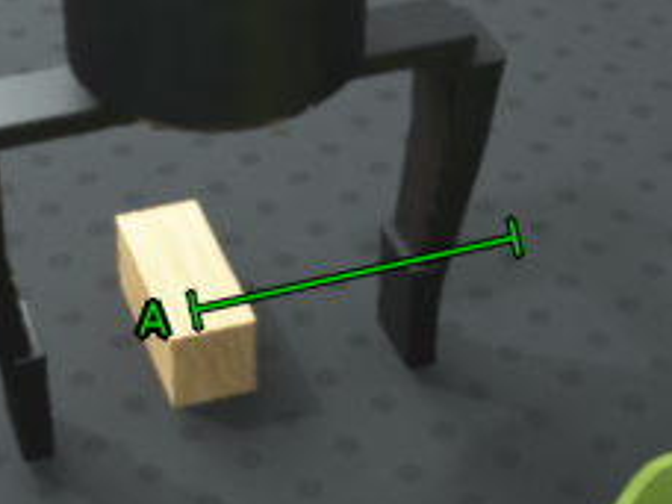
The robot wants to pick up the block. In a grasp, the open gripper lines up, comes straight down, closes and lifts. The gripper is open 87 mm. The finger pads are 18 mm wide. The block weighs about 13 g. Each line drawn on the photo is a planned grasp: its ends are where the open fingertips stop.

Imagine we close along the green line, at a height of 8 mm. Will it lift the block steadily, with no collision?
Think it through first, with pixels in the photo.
Open fingertips: (194, 310) and (514, 237)
Way in: a finger hits the block at (176, 244).
Answer: No.
